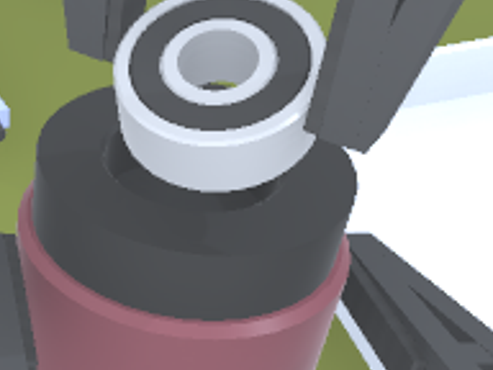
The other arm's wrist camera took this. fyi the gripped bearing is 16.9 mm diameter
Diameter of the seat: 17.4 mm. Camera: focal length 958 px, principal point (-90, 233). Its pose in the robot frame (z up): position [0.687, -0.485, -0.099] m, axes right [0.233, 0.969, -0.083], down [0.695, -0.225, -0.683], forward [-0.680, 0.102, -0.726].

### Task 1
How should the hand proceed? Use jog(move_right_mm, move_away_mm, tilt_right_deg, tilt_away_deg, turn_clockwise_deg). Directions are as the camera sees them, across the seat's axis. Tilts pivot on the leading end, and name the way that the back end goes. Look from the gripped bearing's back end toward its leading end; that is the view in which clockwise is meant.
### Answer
jog(-1.5, 7.7, 7, 24, 0)
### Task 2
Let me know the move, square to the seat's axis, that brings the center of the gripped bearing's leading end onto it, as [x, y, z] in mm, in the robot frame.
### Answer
[-7.2, 2.8, -1.2]
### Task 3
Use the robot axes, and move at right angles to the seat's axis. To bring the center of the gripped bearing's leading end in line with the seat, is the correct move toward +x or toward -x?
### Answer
-x
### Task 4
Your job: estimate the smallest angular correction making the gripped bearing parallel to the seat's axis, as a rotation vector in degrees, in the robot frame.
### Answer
[-19, -16, -1]
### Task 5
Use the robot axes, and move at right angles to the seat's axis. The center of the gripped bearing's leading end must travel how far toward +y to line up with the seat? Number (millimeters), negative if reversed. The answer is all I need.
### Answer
2.8
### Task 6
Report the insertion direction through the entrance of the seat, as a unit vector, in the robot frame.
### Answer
[0.12, -0.09, -0.99]
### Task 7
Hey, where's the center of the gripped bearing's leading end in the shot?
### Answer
(218, 110)
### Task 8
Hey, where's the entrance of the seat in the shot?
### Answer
(192, 156)
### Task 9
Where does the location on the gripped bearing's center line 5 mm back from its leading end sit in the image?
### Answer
(217, 74)
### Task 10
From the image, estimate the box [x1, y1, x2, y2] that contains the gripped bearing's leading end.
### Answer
[121, 35, 322, 191]
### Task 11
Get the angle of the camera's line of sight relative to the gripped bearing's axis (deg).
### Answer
36.8
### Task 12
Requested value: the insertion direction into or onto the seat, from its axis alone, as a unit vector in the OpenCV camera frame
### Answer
[0.02, 0.78, 0.62]
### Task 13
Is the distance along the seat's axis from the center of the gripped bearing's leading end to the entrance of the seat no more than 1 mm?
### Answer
no
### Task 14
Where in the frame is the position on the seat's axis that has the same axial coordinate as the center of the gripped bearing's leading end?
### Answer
(209, 66)
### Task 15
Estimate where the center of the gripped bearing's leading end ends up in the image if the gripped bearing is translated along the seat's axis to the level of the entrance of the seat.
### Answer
(199, 203)
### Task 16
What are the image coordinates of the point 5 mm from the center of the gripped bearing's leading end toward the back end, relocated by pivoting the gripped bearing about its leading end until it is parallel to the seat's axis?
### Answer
(228, 59)
